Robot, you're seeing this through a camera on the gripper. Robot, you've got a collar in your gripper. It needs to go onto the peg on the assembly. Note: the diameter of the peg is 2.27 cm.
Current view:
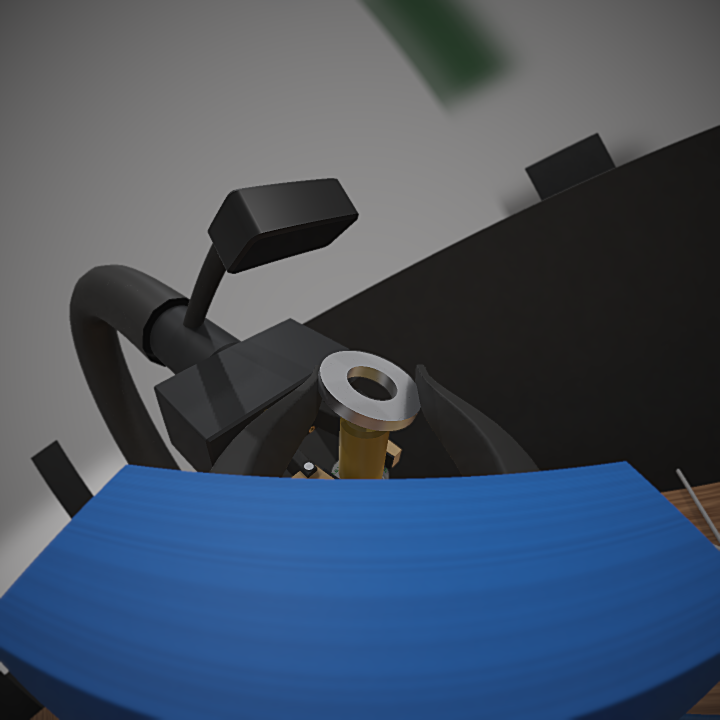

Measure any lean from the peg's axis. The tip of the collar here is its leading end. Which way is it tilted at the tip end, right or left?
left
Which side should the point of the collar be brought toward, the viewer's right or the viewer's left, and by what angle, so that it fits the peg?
The viewer's right, 16°
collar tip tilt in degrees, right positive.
-16
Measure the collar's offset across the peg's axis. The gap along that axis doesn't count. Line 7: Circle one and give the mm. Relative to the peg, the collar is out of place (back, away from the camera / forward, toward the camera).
Back, away from the camera, 9 mm
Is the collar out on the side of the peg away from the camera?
Yes
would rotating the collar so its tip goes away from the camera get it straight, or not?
yes
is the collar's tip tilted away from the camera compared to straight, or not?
no
